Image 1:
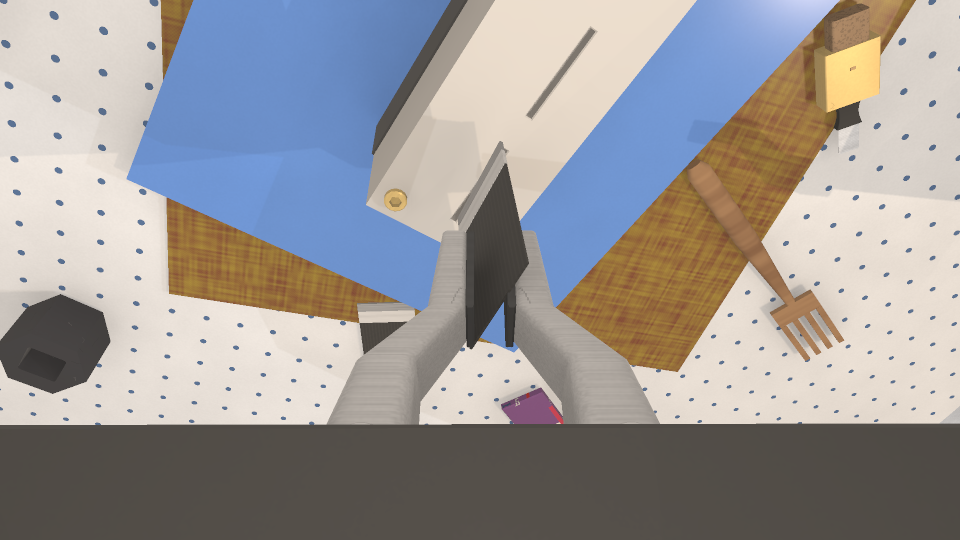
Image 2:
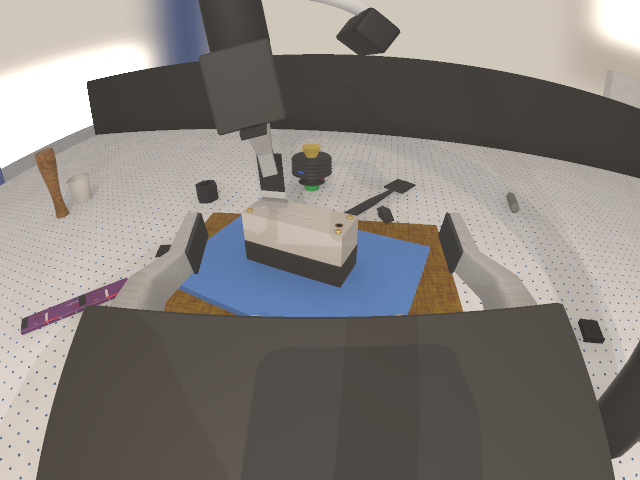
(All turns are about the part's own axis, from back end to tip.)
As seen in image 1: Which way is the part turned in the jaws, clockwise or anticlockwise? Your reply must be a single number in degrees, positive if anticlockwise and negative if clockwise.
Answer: -25.9
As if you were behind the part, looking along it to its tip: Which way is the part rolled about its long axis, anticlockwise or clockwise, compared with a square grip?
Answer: Clockwise
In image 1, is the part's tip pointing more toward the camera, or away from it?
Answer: Away
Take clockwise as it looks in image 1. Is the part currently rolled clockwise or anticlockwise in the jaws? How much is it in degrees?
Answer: 25.9 degrees clockwise
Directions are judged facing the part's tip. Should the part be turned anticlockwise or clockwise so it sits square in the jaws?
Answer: Clockwise
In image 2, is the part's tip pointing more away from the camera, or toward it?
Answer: Away
